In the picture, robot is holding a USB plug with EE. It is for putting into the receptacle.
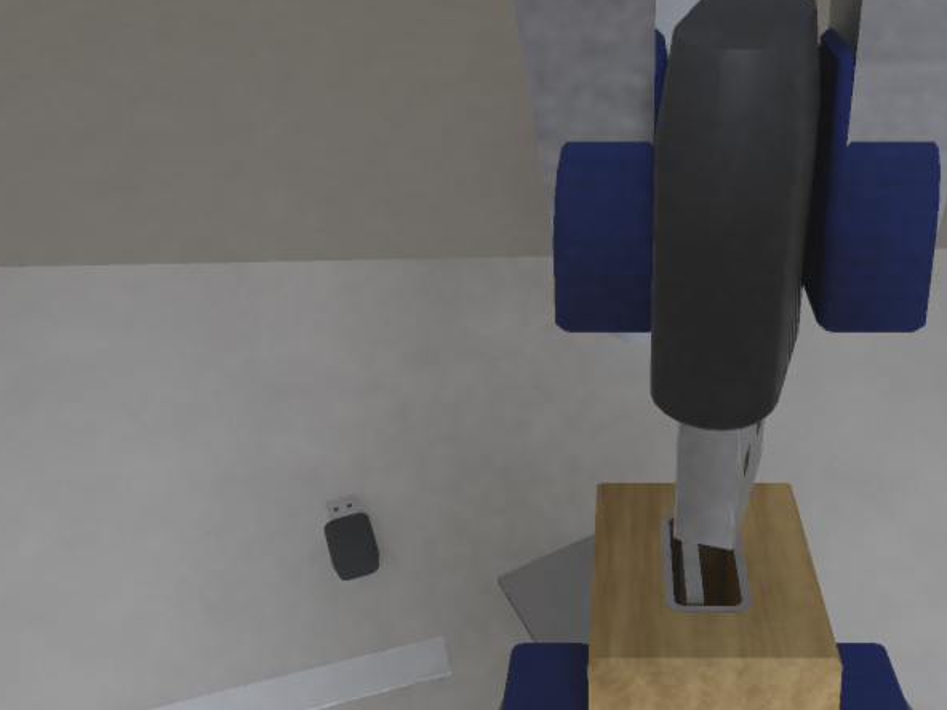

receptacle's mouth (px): (703, 559)
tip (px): (719, 495)
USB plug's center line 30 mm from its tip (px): (741, 125)
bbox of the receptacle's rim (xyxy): [668, 517, 743, 606]
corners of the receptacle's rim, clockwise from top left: (668, 517), (728, 517), (743, 606), (674, 606)
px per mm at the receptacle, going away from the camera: 6.9
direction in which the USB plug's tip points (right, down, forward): [-0.01, 0.88, 0.47]
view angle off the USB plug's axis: 51 deg
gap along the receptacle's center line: 8.4 mm
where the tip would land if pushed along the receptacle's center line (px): (716, 588)
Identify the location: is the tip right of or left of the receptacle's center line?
right
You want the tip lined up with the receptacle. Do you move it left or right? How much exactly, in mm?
left, 1.2 mm
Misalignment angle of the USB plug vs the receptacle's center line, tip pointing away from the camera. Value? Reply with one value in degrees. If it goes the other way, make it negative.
9
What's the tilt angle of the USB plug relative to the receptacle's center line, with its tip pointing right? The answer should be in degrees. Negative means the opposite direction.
-1
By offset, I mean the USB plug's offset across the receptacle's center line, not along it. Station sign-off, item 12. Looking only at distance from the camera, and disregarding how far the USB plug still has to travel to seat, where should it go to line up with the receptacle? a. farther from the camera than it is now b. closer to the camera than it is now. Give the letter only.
a
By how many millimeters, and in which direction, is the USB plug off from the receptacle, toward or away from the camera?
4.0 mm toward the camera
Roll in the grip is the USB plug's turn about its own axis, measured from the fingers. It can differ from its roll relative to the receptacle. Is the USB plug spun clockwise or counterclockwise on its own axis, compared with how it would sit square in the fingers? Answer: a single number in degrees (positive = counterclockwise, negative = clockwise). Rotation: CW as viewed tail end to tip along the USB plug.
-16
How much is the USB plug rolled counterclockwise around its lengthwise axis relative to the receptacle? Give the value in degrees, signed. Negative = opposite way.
-16
